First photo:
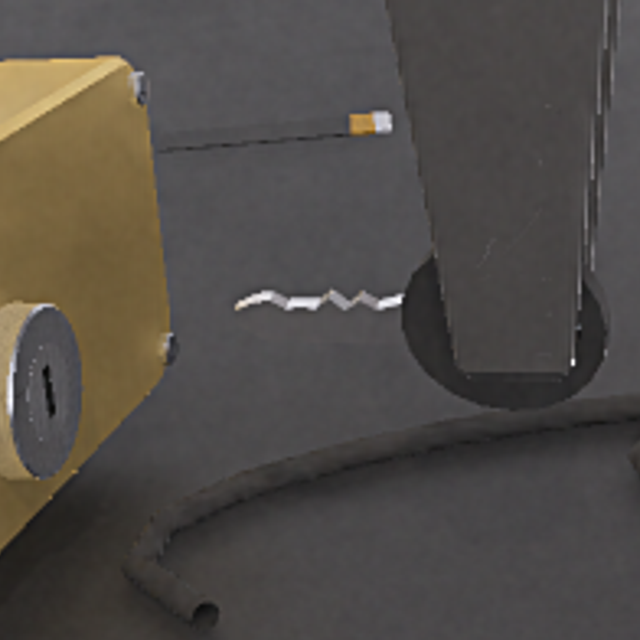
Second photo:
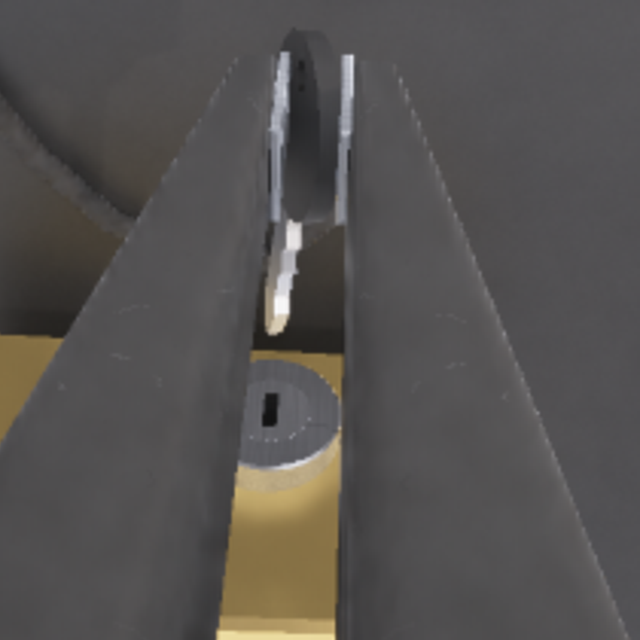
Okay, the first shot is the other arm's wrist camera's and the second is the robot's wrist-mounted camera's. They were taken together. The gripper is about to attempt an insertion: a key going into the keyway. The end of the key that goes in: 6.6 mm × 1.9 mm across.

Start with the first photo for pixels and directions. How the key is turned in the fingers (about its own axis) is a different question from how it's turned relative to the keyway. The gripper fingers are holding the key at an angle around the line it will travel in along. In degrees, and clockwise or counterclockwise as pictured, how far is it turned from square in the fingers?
16 degrees, counterclockwise
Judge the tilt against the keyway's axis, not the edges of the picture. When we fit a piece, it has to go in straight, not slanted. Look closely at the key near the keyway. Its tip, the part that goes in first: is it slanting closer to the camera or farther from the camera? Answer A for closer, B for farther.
B
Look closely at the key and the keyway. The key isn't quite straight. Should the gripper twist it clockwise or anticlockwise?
clockwise
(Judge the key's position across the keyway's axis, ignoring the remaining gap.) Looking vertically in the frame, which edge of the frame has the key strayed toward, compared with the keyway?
The top edge
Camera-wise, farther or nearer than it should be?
Nearer
